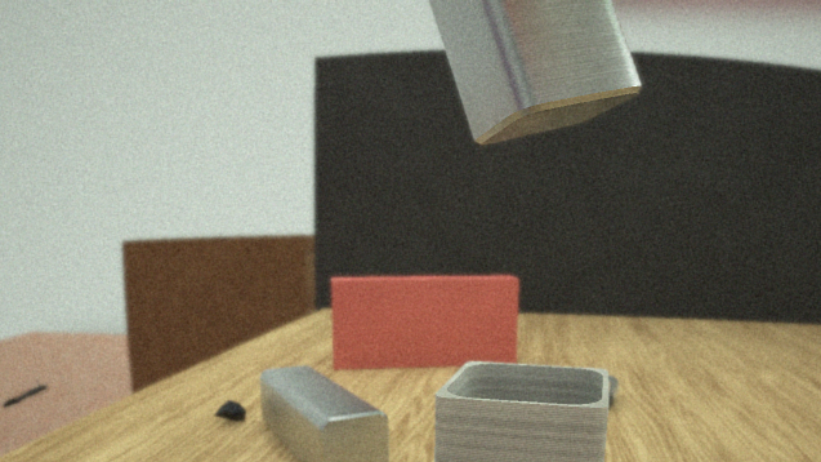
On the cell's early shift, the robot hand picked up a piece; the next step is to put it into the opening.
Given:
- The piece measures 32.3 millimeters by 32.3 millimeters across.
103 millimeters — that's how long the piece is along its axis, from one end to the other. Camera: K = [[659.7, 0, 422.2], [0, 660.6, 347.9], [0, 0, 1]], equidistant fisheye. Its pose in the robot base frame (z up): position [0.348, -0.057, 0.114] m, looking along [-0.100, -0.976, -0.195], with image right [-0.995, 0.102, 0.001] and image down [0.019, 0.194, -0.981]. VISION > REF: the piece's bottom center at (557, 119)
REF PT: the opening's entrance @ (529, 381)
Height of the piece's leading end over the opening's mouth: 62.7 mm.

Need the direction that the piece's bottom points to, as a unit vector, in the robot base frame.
[-0.28, 0.08, -0.96]
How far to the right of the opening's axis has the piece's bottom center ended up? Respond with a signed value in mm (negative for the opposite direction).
5.5
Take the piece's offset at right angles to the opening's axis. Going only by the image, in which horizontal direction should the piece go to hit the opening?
Leftward
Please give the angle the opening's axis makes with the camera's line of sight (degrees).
76°
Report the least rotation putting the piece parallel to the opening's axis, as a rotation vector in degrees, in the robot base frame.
[-5, -17, 0]
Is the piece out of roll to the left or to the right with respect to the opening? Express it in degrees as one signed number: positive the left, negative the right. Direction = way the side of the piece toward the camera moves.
-31
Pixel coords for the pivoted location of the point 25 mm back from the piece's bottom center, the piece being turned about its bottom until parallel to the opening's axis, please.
(555, 13)
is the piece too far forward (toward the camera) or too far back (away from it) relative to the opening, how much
too far forward, 11.5 mm
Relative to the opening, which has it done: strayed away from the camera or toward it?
toward
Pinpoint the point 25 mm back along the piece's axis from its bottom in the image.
(523, 17)
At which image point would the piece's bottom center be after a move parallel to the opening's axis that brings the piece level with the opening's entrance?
(551, 394)
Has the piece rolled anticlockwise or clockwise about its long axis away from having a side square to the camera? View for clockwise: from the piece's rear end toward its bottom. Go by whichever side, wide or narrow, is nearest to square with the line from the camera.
Anticlockwise
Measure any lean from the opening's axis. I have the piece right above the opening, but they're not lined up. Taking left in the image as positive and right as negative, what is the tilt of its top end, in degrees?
17°
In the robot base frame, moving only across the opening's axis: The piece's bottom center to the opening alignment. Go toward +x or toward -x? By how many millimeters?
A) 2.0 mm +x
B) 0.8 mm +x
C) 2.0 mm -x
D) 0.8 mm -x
A
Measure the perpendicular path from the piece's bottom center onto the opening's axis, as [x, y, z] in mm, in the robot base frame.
[2.0, -12.6, 0.0]
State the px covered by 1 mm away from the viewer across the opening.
1.0
